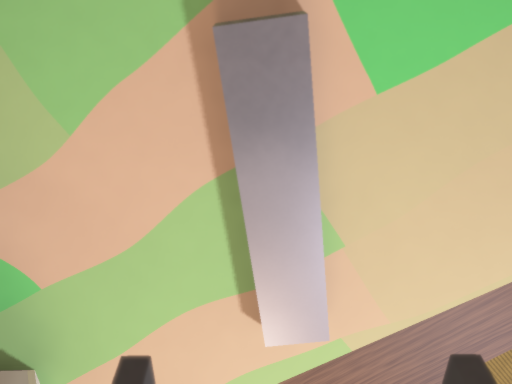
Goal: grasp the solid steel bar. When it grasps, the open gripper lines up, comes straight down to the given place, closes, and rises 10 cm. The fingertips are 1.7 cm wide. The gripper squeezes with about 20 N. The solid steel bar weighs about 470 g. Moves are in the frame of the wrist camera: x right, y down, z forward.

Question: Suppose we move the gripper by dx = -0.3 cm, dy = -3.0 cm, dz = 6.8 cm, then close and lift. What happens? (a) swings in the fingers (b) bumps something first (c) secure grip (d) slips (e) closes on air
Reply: e

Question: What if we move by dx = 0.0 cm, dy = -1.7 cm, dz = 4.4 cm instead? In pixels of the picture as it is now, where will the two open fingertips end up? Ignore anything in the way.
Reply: (187, 268) and (382, 267)

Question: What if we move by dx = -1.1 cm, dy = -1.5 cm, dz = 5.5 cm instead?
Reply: (161, 269) and (342, 268)

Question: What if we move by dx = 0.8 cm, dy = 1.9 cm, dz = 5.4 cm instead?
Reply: (212, 361) and (395, 361)

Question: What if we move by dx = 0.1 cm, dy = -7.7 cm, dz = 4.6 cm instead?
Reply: (190, 91) and (383, 89)

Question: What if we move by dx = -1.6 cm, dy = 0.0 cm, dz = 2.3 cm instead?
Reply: (121, 340) and (350, 339)
